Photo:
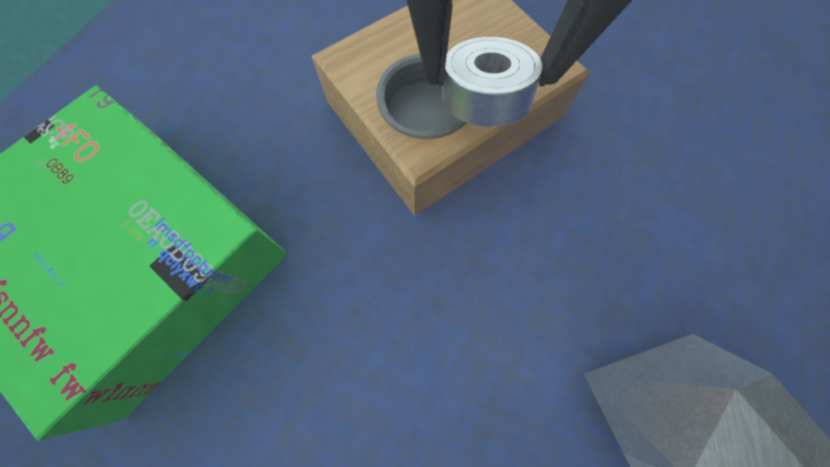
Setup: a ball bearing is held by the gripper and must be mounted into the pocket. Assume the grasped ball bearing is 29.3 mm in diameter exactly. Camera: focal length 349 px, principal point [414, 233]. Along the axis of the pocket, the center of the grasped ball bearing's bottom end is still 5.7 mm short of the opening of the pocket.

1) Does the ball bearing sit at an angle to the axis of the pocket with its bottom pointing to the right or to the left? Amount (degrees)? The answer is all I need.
4° right
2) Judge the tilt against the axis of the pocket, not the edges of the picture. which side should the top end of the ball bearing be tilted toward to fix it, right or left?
right
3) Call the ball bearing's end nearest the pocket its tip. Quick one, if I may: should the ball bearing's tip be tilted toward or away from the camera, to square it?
Away
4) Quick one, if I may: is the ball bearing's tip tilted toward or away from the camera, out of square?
Toward
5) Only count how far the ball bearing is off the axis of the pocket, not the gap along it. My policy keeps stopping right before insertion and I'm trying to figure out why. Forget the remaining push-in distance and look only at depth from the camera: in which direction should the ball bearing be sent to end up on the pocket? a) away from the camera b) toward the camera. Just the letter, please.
a
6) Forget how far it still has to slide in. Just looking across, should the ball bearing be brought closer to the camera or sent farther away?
farther away
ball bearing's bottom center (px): [487, 96]
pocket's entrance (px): [426, 92]
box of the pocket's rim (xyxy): [383, 59, 469, 129]
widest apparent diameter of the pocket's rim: 85 px
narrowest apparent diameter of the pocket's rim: 70 px
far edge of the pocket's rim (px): [432, 59]
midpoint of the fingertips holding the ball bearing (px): [490, 75]
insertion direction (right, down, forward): [0.00, 0.32, 0.95]
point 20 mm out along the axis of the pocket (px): [428, 45]
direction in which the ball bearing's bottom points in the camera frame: [0.03, 0.54, 0.84]
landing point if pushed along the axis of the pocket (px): [483, 107]
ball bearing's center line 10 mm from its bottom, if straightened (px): [493, 73]
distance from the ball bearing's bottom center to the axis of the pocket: 20 mm
